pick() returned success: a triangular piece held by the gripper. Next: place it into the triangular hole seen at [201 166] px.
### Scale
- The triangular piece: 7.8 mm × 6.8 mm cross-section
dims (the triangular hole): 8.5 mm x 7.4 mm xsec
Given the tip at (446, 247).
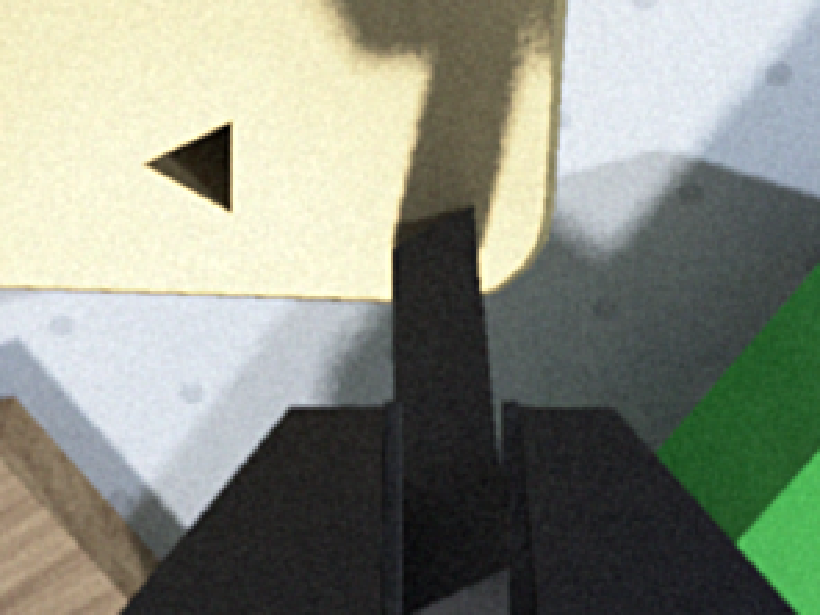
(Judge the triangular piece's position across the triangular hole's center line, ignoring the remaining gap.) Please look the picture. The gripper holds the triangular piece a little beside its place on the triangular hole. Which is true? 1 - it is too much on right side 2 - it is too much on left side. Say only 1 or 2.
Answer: 1
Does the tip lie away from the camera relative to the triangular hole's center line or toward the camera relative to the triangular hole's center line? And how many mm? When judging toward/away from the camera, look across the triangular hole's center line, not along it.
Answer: Away, 5.8 mm
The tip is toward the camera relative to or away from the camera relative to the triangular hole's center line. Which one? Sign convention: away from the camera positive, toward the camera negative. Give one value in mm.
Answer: 5.8
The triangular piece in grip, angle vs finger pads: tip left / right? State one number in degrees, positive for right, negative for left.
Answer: -1
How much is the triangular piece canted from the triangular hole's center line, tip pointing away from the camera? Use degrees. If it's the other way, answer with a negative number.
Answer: 0
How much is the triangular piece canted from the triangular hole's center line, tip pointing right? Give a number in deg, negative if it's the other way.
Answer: -1
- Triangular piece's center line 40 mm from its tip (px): (468, 570)
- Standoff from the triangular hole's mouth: 0.2 mm
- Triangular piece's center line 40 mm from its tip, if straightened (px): (459, 570)
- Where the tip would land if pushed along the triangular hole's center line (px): (446, 246)
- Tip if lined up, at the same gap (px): (201, 167)
